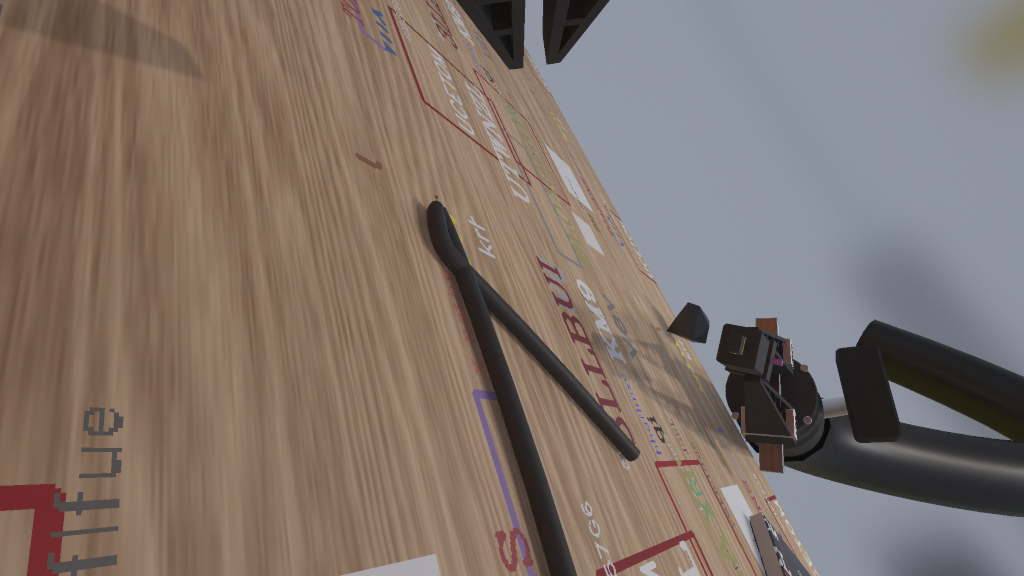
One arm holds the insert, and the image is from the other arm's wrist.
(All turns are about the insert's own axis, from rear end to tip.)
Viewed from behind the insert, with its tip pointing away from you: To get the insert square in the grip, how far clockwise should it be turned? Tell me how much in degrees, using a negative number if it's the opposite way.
+13

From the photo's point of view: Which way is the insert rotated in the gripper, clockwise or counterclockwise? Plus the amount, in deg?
13° clockwise

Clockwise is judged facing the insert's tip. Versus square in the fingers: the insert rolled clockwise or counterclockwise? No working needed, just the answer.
Clockwise
